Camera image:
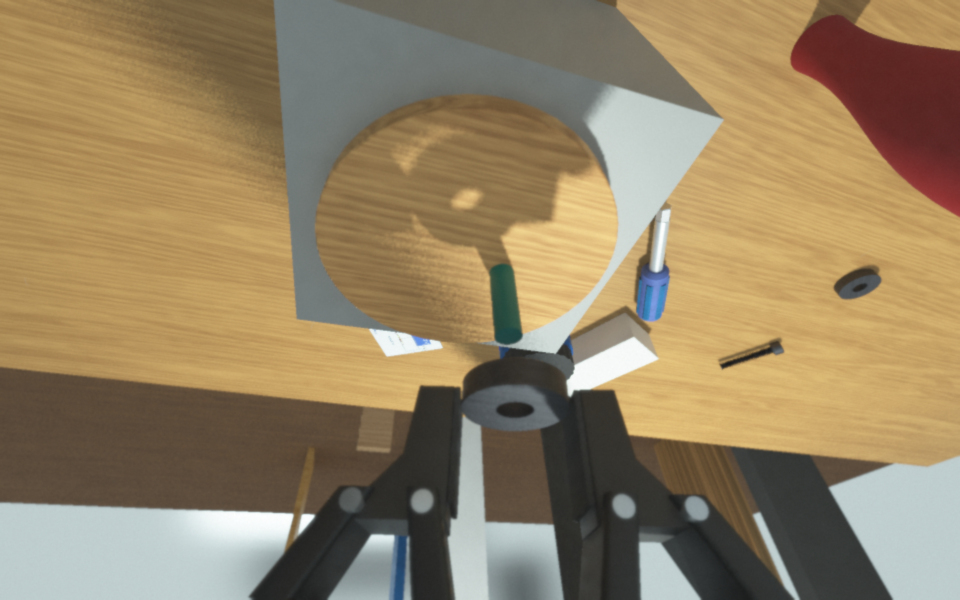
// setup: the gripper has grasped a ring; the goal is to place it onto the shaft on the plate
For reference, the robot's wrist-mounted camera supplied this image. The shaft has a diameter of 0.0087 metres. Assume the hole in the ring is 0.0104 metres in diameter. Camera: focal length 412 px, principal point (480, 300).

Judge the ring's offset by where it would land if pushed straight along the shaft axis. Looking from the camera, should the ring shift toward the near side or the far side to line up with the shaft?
Near side

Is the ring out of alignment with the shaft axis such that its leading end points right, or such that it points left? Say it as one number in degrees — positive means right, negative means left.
+4.0

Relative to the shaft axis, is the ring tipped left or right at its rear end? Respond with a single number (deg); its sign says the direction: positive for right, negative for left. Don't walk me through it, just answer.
-4.0

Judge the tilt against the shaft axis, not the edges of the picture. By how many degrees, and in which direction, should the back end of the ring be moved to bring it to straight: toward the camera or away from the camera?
2.2°, toward the camera

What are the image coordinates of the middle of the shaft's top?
(508, 336)

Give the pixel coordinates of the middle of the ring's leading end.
(514, 383)

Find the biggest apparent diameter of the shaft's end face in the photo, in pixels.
29 px

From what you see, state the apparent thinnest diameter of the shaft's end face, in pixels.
17 px

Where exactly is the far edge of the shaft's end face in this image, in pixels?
(509, 344)

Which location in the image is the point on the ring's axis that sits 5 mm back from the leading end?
(514, 400)

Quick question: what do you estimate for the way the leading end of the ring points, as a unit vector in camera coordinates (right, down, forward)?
[0.02, -0.78, 0.63]

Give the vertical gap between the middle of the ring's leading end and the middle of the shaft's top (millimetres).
14.9 mm

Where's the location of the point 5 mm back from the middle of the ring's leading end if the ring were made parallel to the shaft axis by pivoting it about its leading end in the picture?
(516, 400)

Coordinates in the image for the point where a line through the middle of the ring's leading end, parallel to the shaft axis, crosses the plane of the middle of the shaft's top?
(509, 340)
